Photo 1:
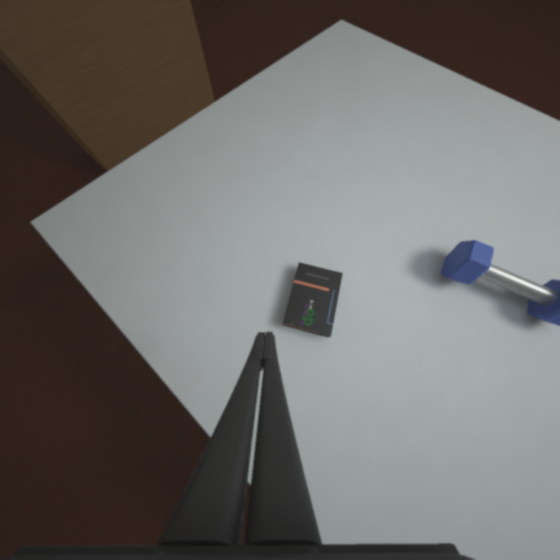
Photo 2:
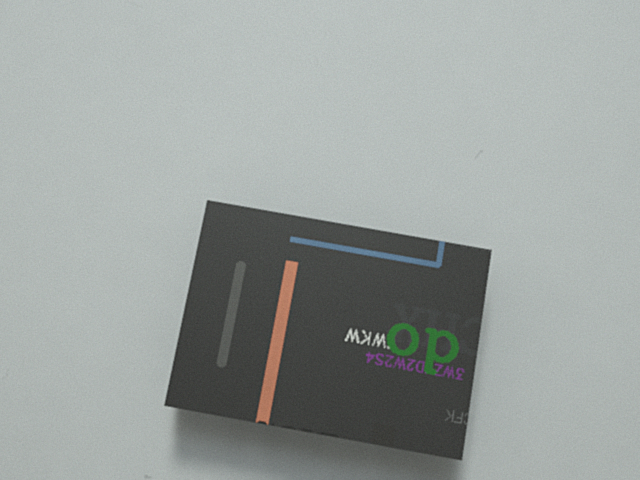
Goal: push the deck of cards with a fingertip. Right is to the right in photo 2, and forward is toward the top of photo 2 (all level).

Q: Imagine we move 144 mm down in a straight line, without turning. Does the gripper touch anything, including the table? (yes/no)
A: no
